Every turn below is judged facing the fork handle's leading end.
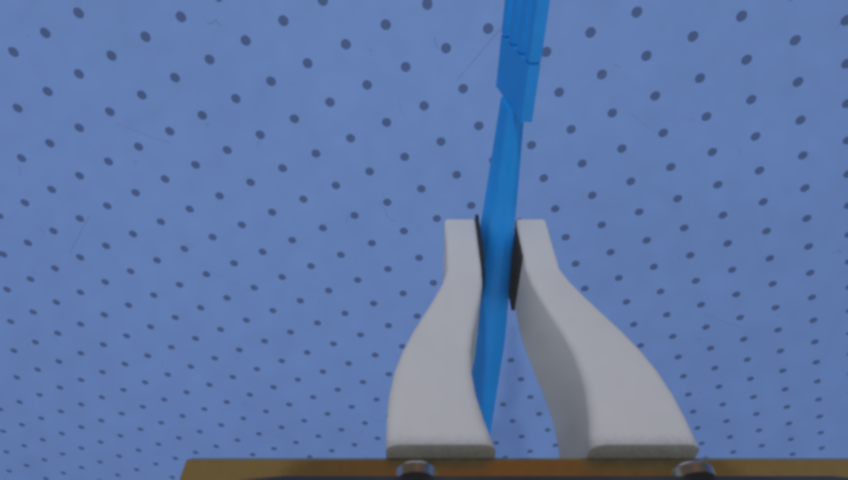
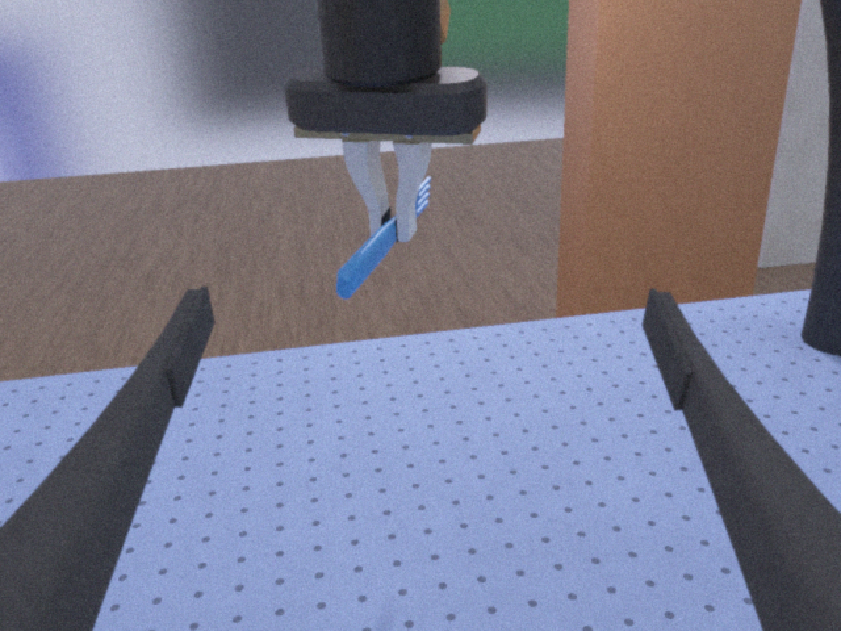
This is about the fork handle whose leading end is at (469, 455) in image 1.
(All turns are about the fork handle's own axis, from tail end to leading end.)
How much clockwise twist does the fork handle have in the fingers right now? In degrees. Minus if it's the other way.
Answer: 7
